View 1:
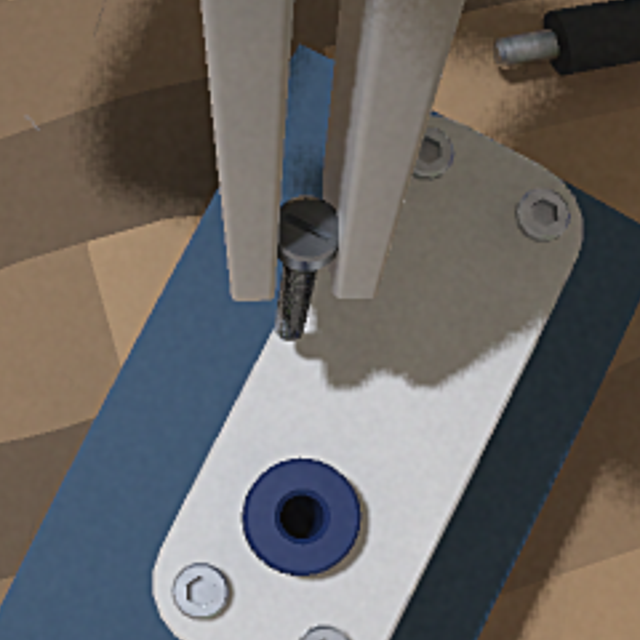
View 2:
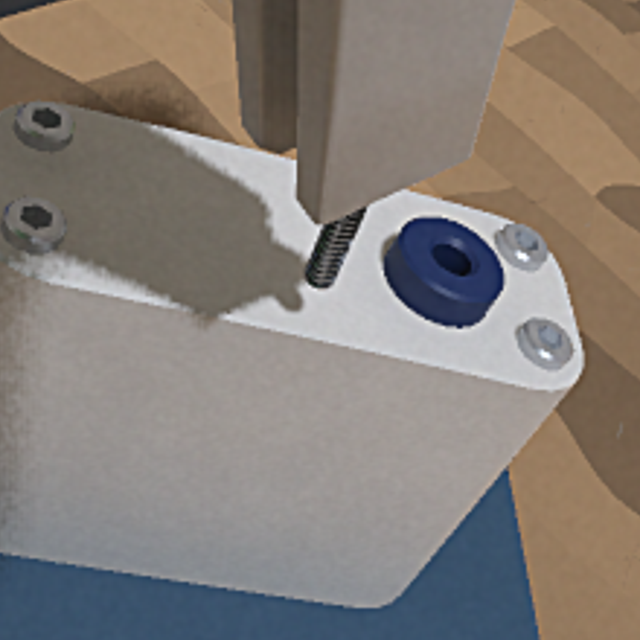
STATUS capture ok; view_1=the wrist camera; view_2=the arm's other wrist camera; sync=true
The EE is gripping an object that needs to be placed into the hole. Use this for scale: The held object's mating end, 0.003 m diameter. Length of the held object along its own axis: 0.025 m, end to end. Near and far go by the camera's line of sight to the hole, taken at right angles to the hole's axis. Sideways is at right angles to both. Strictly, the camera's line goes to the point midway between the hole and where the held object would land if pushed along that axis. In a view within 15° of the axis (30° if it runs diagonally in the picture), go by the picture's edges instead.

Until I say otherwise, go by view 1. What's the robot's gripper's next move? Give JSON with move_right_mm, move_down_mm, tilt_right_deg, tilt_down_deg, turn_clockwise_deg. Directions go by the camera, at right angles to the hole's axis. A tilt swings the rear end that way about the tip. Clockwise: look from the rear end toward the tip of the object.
{"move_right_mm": 1.4, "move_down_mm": 18.4, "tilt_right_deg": 0, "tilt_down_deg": 8, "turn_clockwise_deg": 0}
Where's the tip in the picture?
[289, 328]
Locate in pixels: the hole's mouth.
[302, 516]
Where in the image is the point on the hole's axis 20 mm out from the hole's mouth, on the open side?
[320, 507]
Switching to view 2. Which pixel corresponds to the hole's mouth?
[454, 255]
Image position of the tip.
[318, 277]
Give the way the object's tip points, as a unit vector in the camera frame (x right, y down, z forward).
[-0.29, 0.51, 0.81]
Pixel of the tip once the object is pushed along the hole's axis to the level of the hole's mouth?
[311, 290]
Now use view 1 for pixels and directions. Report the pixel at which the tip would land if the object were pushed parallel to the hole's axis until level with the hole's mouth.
[288, 331]
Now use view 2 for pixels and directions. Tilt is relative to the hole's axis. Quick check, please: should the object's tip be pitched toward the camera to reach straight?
Yes
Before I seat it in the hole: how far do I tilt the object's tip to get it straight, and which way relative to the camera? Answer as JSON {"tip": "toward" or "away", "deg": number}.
{"tip": "toward", "deg": 6.5}
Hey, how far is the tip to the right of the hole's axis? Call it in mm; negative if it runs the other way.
-9.6
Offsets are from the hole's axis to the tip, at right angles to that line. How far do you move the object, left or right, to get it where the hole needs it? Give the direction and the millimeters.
9.6 mm right
